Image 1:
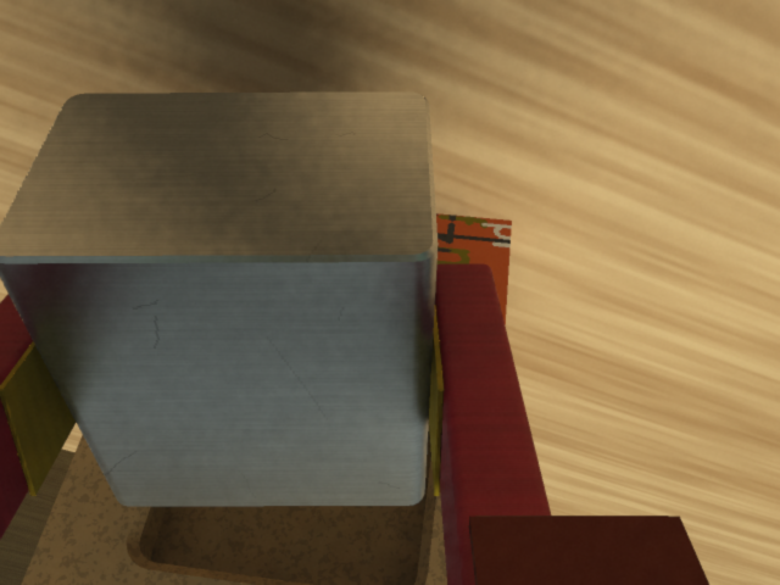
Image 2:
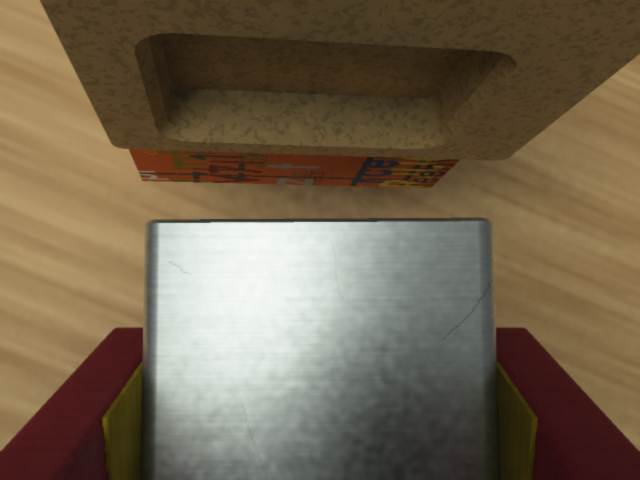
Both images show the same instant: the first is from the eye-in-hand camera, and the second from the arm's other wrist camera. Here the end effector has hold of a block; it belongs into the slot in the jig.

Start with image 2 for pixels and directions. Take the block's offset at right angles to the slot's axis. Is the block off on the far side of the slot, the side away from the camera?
Yes

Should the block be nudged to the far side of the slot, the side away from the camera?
No

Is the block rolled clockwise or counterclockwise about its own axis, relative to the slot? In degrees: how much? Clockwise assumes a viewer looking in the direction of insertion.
counterclockwise, 8.0 degrees

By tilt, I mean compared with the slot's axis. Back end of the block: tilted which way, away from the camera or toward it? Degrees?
Away from the camera, 7.3°

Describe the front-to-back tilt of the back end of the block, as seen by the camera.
Leaning away from the camera

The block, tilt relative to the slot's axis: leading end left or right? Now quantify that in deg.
right, 0.7 degrees

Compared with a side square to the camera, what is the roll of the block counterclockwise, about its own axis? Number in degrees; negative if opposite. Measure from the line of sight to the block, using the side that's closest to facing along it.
0.0

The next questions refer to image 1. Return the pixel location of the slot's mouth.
[291, 480]

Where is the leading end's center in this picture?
[279, 419]

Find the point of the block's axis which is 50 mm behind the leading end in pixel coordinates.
[237, 199]

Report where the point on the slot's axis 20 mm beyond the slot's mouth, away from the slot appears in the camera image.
[277, 436]

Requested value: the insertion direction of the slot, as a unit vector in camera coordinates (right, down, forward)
[0.02, 0.59, 0.81]

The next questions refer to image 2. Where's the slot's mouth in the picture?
[318, 103]

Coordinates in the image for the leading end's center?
[319, 230]

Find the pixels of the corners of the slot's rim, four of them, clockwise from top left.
[144, 38], [513, 59], [435, 146], [169, 137]

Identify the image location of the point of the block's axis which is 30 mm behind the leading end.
[320, 412]

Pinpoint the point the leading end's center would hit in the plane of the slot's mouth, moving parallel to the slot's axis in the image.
[316, 108]

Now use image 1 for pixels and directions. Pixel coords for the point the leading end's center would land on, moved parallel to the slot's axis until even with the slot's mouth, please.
[293, 470]

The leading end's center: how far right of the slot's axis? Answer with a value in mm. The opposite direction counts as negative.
1.1

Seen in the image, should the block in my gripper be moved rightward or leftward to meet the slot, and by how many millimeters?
Leftward, 1.1 mm
